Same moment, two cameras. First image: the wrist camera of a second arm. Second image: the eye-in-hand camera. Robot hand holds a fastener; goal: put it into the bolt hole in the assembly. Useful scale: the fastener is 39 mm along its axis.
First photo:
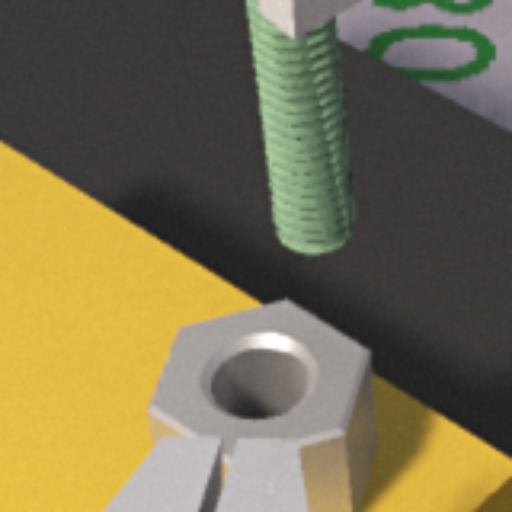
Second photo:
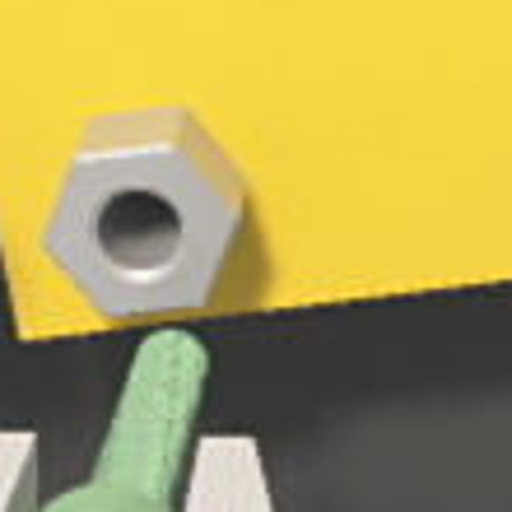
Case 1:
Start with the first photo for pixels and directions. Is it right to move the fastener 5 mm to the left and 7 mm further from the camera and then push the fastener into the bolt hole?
No. That move goes the wrong way. Swing the fastener's tail end 3 deg further from the camera, pivoting on its tip. Shift the fastener 5 mm to the left and 7 mm nearer to the camera. Then guide it straight in.
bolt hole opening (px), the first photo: (259, 376)
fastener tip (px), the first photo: (316, 227)
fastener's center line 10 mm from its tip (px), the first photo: (304, 127)
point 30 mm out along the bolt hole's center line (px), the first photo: (220, 54)
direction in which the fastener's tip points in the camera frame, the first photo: [0.02, 0.71, 0.71]
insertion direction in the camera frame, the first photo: [0.01, 0.74, 0.68]
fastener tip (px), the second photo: (172, 363)
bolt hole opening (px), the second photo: (138, 233)
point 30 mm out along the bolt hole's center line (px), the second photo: (92, 388)
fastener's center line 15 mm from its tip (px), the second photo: (148, 440)
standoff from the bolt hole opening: 7 mm
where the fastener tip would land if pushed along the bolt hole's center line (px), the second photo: (180, 327)
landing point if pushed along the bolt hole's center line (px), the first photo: (322, 297)

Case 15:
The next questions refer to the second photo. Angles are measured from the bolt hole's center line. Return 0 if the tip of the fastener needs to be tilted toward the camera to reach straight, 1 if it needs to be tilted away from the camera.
0
